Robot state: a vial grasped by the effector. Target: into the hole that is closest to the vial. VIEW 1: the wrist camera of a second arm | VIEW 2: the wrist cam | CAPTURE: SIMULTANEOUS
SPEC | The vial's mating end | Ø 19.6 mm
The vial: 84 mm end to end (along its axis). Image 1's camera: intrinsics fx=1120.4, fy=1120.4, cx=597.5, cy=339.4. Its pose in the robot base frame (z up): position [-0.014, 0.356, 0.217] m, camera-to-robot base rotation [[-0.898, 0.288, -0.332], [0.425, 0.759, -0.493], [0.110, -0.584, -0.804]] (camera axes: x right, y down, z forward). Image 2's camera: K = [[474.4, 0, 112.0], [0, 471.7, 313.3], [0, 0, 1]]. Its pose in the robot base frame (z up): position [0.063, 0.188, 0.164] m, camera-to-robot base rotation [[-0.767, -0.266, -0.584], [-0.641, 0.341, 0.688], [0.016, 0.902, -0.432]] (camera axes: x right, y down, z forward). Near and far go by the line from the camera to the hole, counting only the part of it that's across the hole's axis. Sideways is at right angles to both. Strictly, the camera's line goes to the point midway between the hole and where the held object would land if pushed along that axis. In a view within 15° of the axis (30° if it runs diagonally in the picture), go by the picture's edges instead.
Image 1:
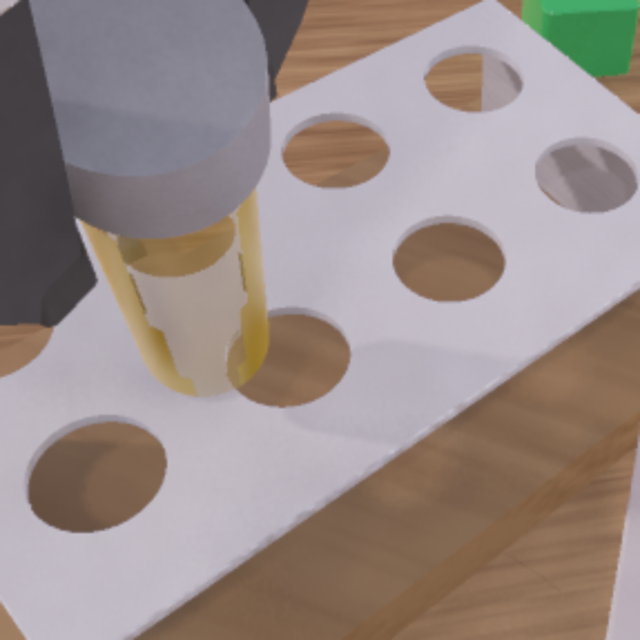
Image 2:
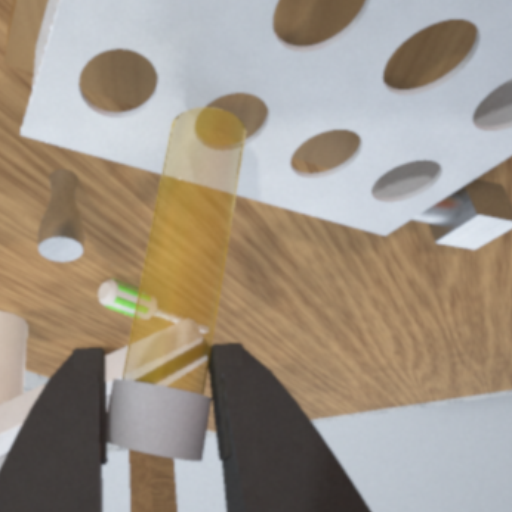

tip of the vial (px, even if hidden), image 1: (205,339)
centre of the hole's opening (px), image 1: (288,355)
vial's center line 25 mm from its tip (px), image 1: (191,285)
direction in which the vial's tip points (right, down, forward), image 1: [-0.24, 0.30, 0.92]
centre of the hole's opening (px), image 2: (231,123)
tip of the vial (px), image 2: (208,128)
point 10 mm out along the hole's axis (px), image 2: (235,149)
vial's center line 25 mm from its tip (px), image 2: (193,215)
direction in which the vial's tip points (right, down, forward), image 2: [0.20, -0.96, 0.18]
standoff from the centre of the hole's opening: 10.3 mm
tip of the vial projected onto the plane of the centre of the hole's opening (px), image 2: (204,100)
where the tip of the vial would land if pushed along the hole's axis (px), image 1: (216,375)
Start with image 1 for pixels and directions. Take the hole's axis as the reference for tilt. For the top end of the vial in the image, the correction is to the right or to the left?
left
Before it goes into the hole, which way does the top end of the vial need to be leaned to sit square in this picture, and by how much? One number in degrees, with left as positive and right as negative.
2°
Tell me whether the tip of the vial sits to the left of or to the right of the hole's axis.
left
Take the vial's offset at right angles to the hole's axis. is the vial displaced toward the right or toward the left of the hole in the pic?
toward the left
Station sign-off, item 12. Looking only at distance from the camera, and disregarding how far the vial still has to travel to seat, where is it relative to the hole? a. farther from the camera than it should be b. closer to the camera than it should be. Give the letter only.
b
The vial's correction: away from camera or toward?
Away from the camera.
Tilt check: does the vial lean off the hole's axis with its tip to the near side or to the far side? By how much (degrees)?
19° to the far side
